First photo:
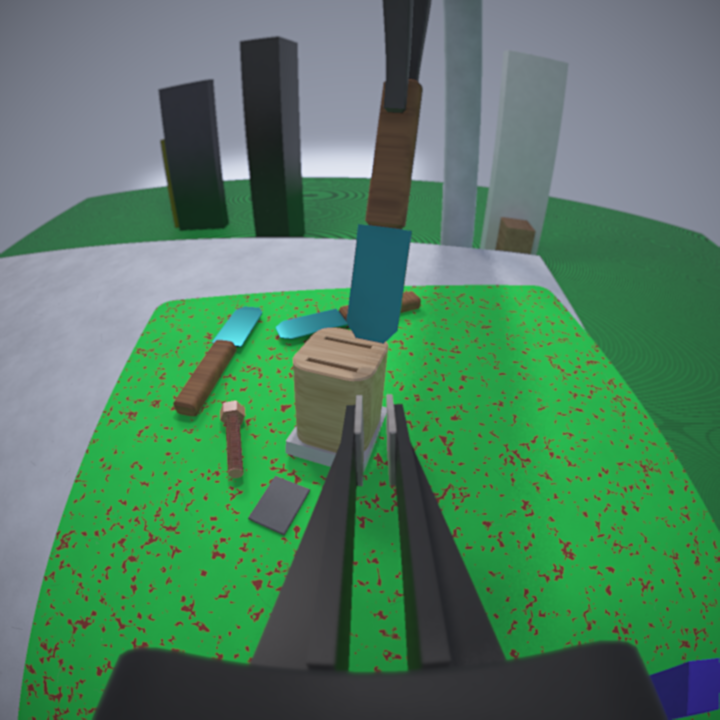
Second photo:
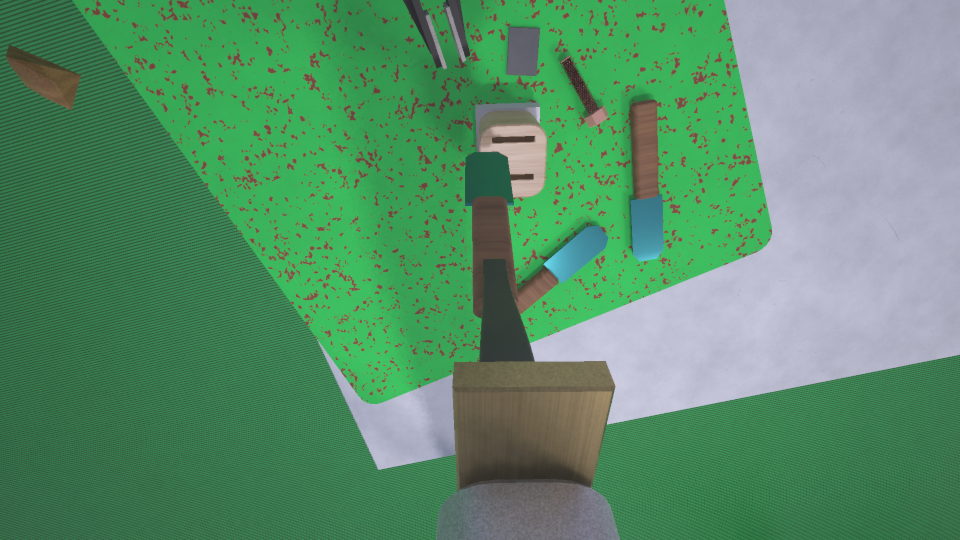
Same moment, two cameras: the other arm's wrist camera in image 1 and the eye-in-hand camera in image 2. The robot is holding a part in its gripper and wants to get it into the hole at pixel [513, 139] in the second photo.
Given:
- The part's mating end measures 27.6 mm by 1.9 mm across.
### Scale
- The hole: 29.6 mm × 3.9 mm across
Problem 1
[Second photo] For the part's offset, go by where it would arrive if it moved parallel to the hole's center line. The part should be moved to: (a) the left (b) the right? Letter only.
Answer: b

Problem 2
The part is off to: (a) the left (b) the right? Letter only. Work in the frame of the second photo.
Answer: a

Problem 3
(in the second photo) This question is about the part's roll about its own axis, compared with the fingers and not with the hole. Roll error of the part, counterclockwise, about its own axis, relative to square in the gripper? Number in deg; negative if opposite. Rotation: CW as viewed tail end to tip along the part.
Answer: 0

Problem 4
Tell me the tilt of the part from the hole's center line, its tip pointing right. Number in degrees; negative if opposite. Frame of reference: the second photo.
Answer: -1

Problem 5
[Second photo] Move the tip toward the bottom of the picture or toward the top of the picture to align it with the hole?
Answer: Up

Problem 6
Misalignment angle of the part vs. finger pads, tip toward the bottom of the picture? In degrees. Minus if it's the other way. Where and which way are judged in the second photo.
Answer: -14

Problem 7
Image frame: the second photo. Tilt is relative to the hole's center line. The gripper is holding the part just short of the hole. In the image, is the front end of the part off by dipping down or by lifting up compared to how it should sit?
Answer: up

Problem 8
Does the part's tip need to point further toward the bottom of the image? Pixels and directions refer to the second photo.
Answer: Yes

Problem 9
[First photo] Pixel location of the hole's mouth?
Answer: [331, 364]

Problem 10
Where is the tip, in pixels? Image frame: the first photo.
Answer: [369, 340]

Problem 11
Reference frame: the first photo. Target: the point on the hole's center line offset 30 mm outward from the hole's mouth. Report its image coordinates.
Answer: [332, 314]

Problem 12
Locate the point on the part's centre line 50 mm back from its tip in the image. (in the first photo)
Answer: [382, 245]

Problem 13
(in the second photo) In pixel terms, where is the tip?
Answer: [486, 152]

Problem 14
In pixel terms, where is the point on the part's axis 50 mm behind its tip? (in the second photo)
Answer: [488, 195]

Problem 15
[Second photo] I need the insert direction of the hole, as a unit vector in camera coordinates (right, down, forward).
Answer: [-0.01, -0.51, 0.86]

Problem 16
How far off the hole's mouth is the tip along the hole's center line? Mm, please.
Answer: 17.0 mm

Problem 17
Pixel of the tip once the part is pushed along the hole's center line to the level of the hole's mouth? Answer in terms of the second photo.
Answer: [485, 146]

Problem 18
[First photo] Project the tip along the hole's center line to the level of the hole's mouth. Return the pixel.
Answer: [367, 368]

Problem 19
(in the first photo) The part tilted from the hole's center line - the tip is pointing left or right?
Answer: Left

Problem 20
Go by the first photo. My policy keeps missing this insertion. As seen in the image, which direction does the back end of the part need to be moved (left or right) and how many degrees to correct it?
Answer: Left, 4 degrees

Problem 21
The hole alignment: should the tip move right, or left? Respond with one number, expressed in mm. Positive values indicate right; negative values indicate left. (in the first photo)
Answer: -19.8
